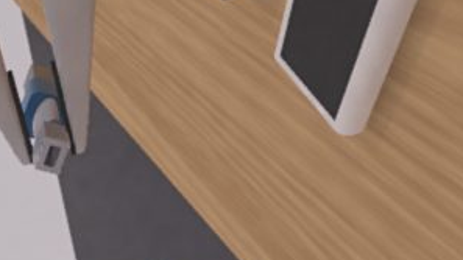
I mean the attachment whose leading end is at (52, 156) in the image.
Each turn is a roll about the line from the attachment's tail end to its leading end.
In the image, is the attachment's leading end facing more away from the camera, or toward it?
Toward

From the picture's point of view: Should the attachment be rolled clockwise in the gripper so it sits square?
No
